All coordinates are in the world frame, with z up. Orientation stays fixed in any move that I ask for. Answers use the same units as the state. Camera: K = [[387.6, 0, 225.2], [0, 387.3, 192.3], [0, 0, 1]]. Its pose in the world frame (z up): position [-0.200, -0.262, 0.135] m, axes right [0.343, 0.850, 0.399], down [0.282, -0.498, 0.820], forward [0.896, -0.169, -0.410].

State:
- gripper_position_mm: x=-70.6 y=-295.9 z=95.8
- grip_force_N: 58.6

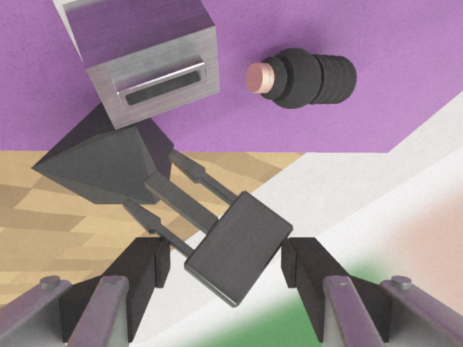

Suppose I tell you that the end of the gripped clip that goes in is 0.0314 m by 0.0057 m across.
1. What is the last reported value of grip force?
58.6 N
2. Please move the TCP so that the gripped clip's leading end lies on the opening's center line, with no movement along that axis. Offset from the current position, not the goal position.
x=5.7 y=18.2 z=0.0
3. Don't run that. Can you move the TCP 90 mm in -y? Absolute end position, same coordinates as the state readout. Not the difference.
x=-70.6 y=-385.9 z=95.8
